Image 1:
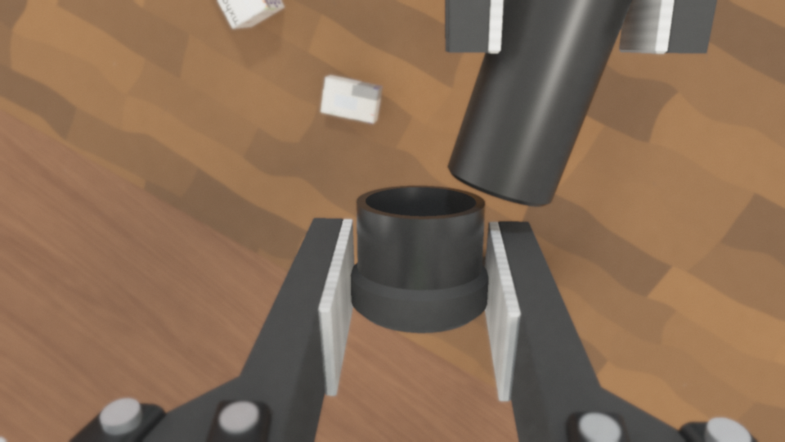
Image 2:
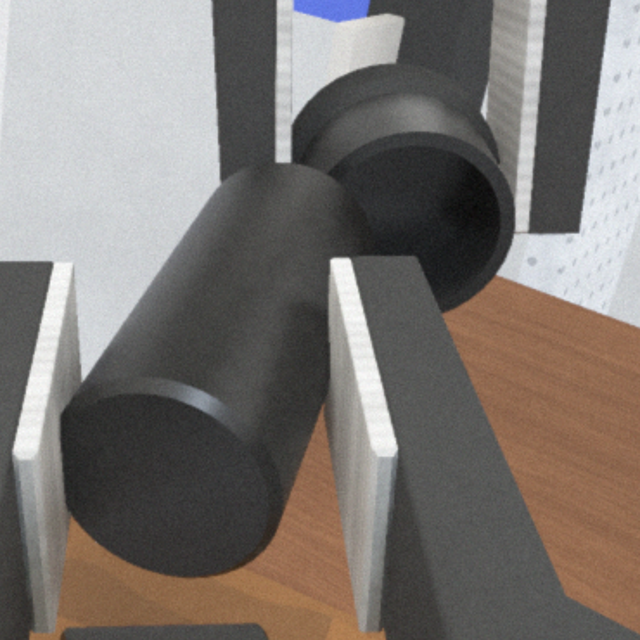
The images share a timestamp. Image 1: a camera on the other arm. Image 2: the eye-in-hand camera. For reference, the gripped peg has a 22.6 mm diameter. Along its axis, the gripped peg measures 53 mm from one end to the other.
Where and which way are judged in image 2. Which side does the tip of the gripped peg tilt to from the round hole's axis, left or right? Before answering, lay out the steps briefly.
Tip at [286, 242]
50 mm back along its center line: [168, 471]
If it were straight, that would be at [323, 483]
The difference has a component of 147.5 px left
At about 10.76 px/mm, that's 147.5 / 10.76 = 13.7 mm
Its back end leans asin(13.7 / 50) = 16° that way, so its tip points right
So: Right
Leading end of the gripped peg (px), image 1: [497, 187]
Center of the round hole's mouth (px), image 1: [420, 200]
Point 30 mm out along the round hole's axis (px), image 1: [423, 52]
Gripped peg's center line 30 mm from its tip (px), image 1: [550, 42]
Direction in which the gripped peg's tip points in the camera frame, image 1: [-0.29, 0.91, 0.29]
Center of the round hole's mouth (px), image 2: [409, 230]
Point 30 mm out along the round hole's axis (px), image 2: [452, 351]
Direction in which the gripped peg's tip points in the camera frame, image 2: [0.31, -0.47, 0.82]
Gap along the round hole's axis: 3.1 mm
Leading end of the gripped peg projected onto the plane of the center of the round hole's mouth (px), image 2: [285, 231]
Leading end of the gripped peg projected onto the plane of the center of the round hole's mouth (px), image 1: [496, 201]

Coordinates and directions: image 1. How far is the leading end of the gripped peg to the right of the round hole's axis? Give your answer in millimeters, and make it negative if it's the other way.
15.9
